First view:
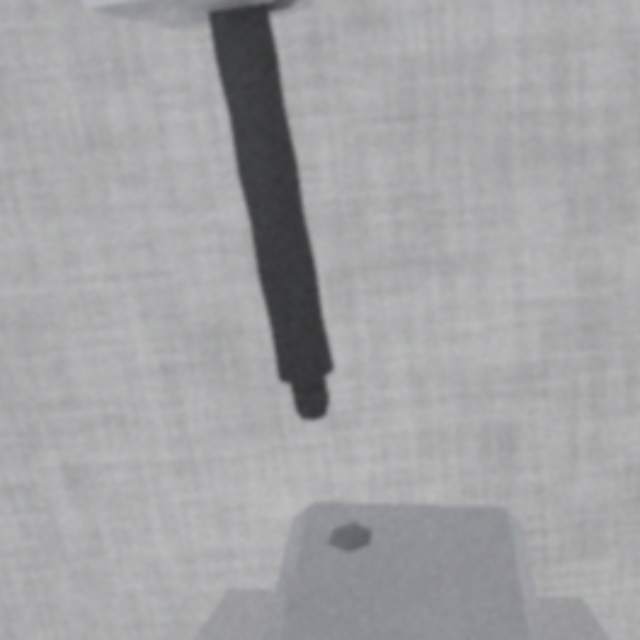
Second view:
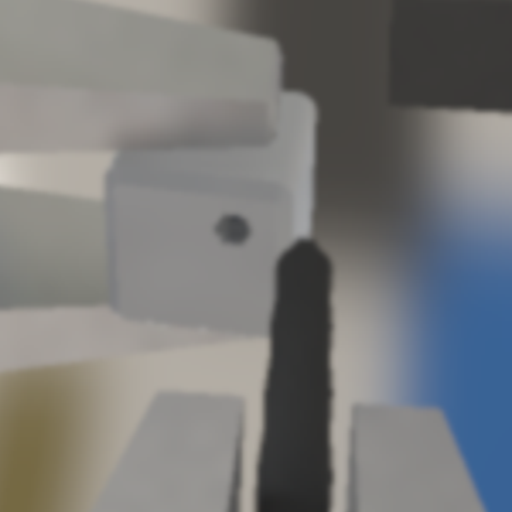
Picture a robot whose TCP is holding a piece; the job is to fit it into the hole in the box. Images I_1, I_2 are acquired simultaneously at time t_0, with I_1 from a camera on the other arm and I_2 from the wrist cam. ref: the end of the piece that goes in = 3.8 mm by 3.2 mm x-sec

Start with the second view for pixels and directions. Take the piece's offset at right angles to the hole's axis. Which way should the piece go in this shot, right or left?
It should go left.

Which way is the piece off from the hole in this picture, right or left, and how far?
Right, 8.1 mm

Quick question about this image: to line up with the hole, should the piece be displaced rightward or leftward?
It should be displaced leftward.

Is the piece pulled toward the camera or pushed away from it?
pulled

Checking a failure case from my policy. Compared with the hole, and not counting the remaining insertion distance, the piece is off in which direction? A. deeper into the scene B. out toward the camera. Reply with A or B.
B

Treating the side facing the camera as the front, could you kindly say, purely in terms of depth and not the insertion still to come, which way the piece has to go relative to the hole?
Toward the back

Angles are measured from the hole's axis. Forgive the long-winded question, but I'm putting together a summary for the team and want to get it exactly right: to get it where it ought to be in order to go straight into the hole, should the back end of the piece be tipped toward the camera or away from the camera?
Away

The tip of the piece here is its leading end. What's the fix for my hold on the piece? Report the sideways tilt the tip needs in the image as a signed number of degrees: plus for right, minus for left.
4°

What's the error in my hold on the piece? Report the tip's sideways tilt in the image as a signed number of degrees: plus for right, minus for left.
-4°

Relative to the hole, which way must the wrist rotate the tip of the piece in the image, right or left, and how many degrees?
Right, 4 degrees
